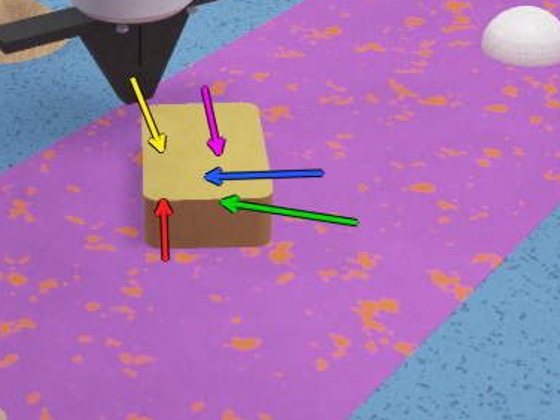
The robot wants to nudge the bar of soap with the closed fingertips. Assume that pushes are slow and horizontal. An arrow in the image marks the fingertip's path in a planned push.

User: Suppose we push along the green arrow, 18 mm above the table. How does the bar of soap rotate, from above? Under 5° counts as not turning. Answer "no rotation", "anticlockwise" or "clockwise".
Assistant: clockwise

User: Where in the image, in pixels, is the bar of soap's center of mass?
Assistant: (203, 171)

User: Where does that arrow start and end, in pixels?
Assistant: From (355, 222) to (223, 202)
